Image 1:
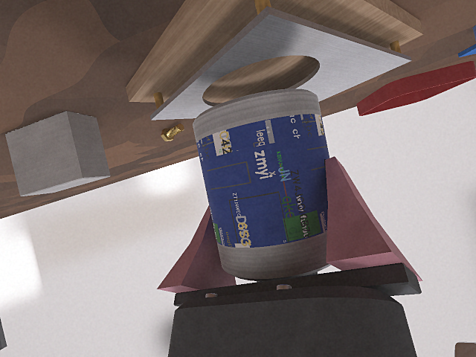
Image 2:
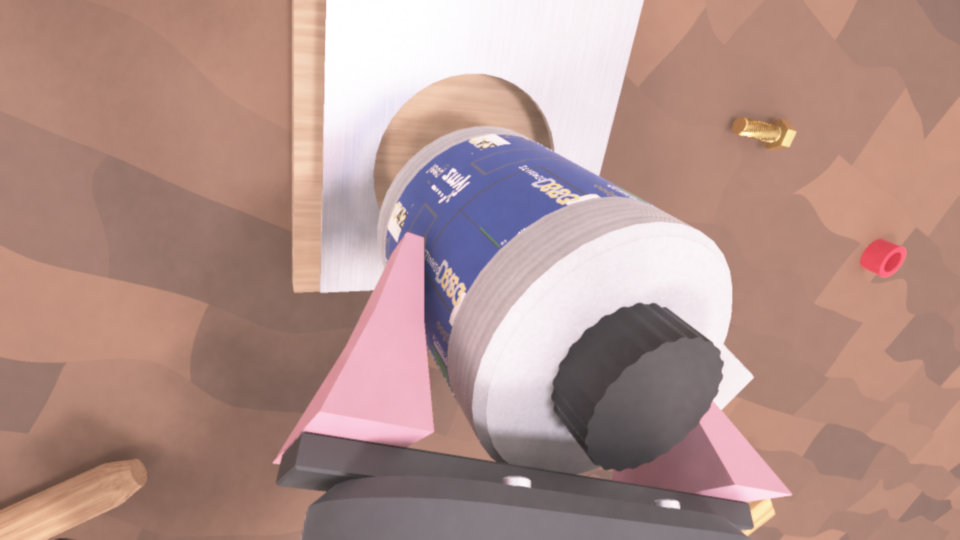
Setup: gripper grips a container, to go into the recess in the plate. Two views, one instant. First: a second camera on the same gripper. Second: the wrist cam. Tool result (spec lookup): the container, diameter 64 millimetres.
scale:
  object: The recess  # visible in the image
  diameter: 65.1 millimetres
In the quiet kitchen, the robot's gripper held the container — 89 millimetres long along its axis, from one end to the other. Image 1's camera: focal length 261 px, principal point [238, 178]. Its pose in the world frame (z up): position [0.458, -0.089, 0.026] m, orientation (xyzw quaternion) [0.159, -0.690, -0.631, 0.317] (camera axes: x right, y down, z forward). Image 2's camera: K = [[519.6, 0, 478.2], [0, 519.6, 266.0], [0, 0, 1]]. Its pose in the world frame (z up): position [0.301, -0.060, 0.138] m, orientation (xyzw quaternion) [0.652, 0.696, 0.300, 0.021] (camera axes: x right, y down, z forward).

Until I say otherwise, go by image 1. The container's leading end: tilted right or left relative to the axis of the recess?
Right
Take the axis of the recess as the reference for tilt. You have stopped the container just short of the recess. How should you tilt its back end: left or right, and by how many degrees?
Right, 2°
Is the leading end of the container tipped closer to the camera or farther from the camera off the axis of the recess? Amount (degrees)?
1 deg closer
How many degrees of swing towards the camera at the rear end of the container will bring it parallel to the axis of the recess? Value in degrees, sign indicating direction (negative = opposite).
+1
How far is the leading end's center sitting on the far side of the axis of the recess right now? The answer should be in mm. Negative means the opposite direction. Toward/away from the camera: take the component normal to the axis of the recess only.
-11
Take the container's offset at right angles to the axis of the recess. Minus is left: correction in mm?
6 mm
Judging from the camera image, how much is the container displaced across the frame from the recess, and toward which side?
6 mm toward the left
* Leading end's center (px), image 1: [253, 110]
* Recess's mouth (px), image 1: [259, 86]
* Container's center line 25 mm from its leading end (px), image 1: [262, 158]
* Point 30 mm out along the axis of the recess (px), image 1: [272, 139]
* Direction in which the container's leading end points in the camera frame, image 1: [-0.20, -0.98, -0.02]
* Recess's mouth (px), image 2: [469, 174]
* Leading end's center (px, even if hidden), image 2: [473, 224]
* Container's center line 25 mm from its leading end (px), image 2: [507, 258]
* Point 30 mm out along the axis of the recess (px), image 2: [505, 205]
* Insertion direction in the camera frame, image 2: [-0.36, -0.45, 0.82]
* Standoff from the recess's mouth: 14 mm
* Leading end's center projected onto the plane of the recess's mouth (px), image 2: [458, 208]
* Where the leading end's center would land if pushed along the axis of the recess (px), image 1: [246, 83]
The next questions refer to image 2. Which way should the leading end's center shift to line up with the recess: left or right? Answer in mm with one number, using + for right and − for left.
+4
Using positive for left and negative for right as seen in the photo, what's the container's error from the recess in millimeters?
+4 mm
